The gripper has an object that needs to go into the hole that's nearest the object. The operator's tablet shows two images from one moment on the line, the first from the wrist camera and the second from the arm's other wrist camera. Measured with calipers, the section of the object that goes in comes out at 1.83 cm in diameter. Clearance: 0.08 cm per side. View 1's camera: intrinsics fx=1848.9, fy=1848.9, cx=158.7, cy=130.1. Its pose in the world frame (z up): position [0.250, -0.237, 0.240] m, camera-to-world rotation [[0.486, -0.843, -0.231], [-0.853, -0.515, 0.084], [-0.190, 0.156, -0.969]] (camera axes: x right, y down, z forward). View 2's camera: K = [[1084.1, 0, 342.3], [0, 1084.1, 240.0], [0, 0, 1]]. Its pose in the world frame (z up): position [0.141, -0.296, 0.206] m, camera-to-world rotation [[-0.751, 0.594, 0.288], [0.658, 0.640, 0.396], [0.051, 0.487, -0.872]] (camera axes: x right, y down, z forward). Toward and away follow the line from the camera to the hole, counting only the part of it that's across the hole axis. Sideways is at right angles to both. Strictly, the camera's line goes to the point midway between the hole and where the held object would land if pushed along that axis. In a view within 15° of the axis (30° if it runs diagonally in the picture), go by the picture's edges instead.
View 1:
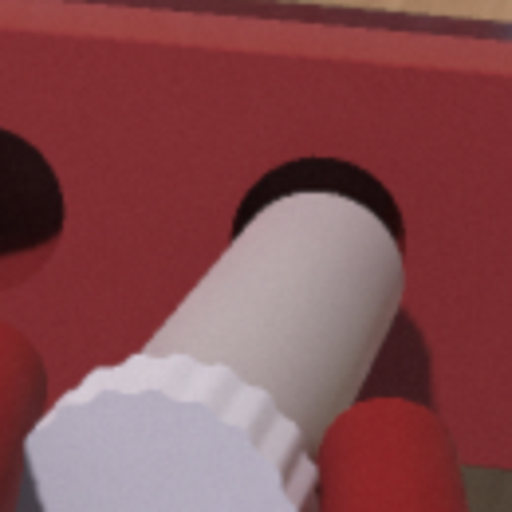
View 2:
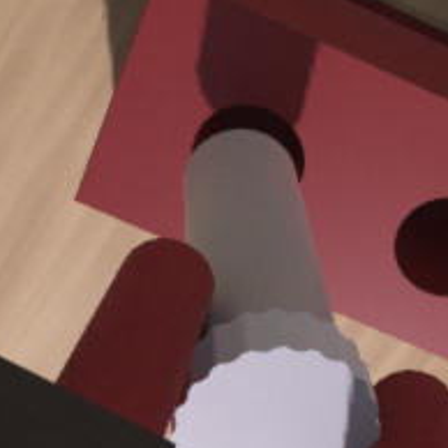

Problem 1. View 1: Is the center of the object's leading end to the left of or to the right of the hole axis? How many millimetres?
Left, 0.1 mm

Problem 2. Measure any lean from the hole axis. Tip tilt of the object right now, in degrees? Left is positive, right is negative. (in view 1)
-12.3°

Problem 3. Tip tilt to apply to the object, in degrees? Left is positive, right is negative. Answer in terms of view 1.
+12.3°

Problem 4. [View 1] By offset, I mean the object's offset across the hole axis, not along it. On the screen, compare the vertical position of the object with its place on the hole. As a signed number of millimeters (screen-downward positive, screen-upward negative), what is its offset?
+0.8 mm

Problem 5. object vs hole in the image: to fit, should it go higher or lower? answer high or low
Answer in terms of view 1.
high

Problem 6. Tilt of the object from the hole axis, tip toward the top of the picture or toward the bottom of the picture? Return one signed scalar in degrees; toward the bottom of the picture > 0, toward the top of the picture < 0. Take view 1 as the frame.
-2.6

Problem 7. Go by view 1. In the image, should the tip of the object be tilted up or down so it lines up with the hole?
down
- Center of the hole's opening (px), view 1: [317, 242]
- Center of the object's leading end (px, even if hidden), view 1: [319, 272]
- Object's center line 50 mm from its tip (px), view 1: [208, 444]
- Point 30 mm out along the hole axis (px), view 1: [327, 313]
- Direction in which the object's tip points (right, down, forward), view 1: [0.27, -0.21, 0.94]
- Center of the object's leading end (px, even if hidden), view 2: [239, 179]
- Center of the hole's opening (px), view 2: [247, 159]
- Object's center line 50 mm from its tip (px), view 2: [264, 344]
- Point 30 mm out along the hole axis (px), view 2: [217, 234]
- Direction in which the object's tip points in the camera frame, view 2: [-0.14, -0.46, 0.88]
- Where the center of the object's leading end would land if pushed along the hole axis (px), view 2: [249, 155]
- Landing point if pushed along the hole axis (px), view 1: [316, 249]
